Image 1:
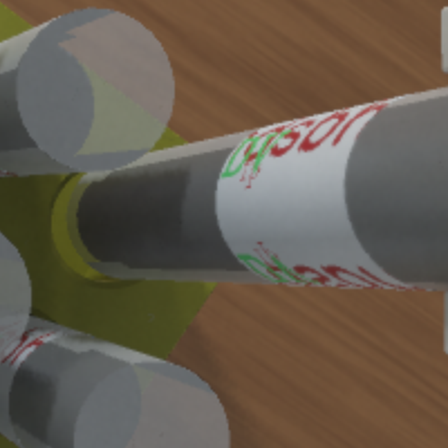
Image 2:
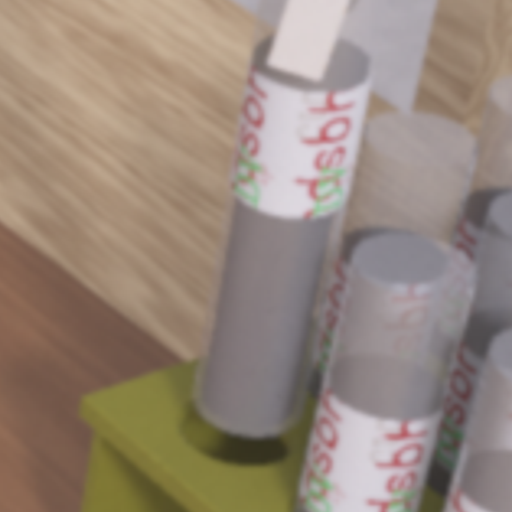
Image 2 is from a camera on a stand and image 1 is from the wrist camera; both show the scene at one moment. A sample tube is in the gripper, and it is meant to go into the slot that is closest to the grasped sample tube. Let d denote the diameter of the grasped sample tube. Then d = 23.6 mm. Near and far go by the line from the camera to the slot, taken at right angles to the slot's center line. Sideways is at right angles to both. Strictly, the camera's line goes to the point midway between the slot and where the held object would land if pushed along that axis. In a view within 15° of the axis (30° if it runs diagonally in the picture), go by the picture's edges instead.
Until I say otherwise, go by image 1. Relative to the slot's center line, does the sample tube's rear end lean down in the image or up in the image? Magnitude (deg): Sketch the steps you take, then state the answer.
Leading end at (121, 219)
50 mm back along its center line: (256, 207)
If it were straight, that would be at (255, 227)
The difference has a component of 20.1 px up in the image
At about 6.48 px/mm, that's 20.1 / 6.48 = 3.1 mm
Its rear end leans asin(3.1 / 50) = 4° that way, so its leading end points down in the image
=> Up, 4 degrees
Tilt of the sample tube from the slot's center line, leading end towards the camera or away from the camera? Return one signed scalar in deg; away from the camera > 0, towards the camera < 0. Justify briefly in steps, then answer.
If it were straight, the sample tube would be seen about 23° from end-on
It's seen about 23° from end-on
Its rear end leans 23 - 23 = 0°
=> 0
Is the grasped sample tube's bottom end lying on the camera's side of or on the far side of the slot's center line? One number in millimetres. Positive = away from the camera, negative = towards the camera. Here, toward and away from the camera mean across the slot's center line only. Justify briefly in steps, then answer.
Image 1: leading end at (121, 219), slot at (110, 223)
Image 2: leading end at (246, 405), slot at (237, 429)
Let g be the gap along the axis, d the offset away from image 1's camera, and s the offset downward in image 1
s ≈ -1.1 mm
In image 1 it looks 2.0 mm out along the axis: 0.39 g + 0.92 d + 0.01 s = 2.0
In image 2 it looks 5.6 mm out along the axis: 0.81 g + 0.12 d + 0.57 s = 5.6
Solving: g = 7.9 mm, d = -1.1 mm
=> -1.1
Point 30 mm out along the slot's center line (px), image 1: (178, 228)
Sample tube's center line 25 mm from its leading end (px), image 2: (263, 317)
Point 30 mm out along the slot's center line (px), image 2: (260, 320)
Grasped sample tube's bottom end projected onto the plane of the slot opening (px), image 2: (241, 433)
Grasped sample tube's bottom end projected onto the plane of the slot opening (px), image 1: (106, 218)
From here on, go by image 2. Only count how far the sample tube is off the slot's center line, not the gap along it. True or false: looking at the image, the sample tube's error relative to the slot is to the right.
True
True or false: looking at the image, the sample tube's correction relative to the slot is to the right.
False
